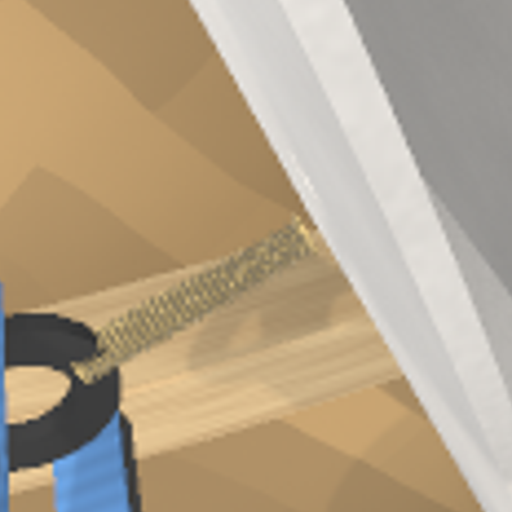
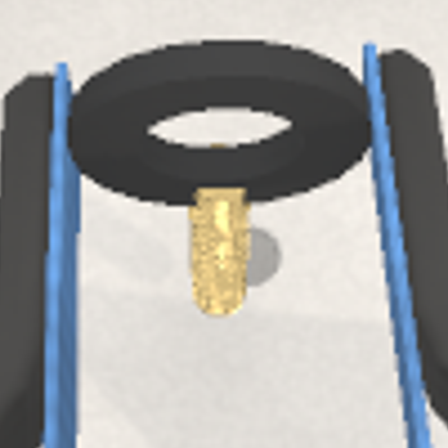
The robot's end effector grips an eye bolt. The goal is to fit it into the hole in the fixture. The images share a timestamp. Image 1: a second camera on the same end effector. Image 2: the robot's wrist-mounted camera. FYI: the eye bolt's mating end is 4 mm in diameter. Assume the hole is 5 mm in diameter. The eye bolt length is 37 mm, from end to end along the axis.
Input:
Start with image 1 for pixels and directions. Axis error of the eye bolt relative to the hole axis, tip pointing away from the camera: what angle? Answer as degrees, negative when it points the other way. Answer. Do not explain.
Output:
1

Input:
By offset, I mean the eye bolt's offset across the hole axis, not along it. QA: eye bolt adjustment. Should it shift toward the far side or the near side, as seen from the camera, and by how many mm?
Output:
Far side, 1.2 mm

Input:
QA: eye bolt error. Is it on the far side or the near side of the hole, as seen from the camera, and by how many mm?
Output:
Near side, 1.2 mm

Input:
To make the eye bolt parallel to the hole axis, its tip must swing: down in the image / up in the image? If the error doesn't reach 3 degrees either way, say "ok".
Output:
ok
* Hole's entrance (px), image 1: (303, 175)
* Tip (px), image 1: (307, 234)
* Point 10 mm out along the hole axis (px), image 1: (199, 235)
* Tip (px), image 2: (219, 293)
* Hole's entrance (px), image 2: (246, 254)
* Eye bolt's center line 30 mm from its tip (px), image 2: (220, 113)
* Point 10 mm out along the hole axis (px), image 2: (246, 200)
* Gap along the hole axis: 2.1 mm
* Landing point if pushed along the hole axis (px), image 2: (219, 303)
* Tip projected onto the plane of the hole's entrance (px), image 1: (330, 221)
